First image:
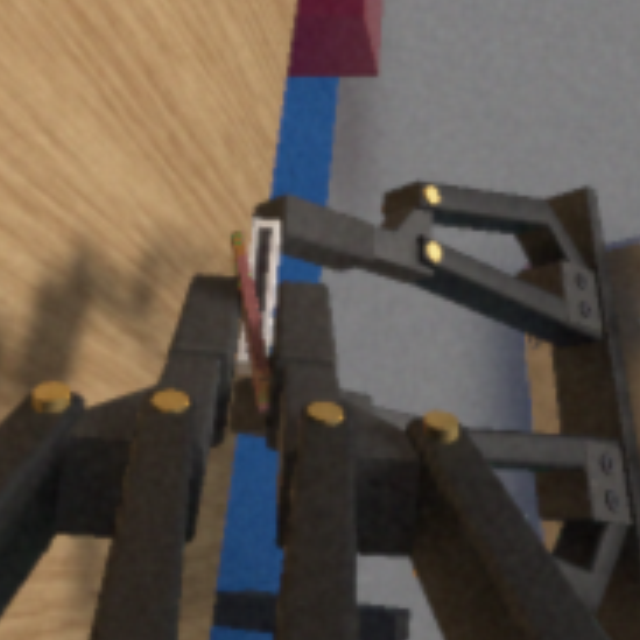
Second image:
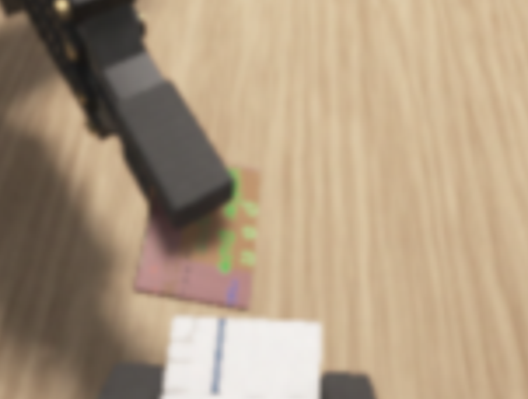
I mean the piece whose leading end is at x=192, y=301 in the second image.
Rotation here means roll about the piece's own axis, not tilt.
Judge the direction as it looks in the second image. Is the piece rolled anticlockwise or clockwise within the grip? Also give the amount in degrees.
Clockwise, 19°
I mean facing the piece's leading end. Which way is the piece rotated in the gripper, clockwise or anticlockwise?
Clockwise
